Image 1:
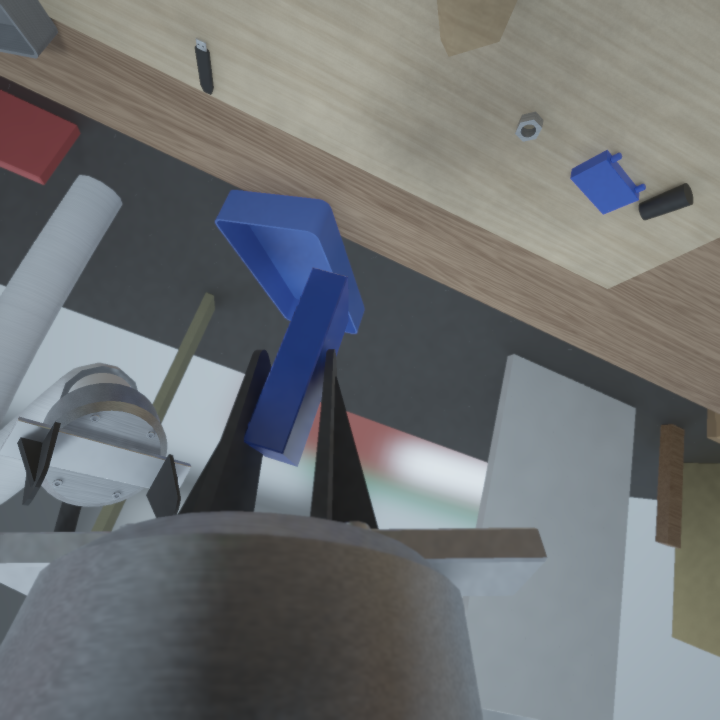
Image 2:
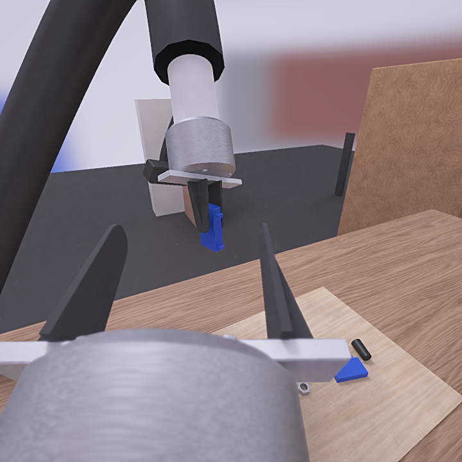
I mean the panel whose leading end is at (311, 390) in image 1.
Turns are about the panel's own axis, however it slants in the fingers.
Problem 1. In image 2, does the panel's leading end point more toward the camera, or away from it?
toward

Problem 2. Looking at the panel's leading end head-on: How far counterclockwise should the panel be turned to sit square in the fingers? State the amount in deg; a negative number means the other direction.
-17

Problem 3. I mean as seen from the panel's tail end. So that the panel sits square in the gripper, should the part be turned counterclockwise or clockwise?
counterclockwise

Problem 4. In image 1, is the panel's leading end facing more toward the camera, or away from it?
away

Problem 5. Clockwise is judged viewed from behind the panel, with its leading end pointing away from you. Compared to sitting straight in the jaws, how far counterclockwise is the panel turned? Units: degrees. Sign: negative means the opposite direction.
-17
